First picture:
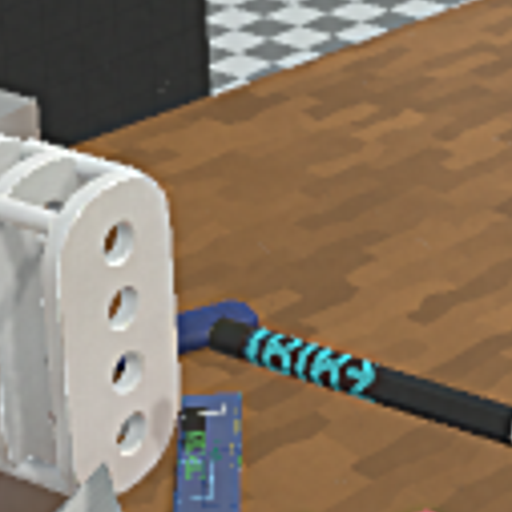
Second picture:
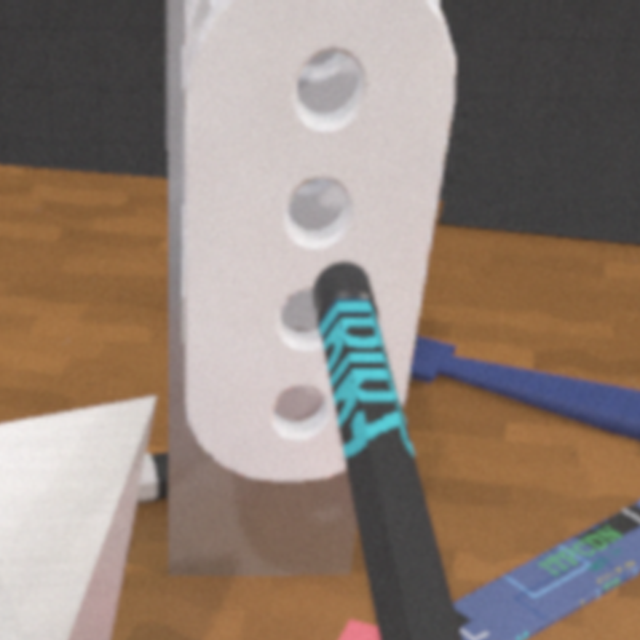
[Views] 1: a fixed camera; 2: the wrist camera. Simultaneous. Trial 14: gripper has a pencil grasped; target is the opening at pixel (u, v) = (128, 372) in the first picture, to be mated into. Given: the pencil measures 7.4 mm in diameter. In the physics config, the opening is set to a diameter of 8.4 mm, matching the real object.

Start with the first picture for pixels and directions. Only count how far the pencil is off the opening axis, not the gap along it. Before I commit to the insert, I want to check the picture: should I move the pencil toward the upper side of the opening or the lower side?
Move it toward the lower side in the picture.
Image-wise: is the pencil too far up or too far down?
Too far up
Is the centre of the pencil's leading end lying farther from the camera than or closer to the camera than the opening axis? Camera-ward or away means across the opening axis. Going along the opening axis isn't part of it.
Closer
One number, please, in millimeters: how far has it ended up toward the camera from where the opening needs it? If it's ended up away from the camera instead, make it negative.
+9.2 mm
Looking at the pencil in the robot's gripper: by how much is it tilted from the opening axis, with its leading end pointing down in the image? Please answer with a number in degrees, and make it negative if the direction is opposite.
0
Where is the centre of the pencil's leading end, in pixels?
(215, 333)
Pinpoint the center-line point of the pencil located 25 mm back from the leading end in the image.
(316, 364)
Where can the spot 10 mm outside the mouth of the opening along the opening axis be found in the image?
(165, 384)
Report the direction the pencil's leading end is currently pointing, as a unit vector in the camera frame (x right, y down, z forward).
[-0.89, -0.20, 0.41]
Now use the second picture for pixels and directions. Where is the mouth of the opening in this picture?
(308, 319)
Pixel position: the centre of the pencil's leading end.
(340, 287)
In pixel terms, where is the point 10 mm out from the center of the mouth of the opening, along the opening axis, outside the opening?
(314, 353)
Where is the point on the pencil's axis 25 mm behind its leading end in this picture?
(364, 391)
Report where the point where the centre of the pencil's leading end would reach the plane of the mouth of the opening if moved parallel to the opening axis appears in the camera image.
(324, 208)
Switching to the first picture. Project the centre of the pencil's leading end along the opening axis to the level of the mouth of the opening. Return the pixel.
(126, 304)
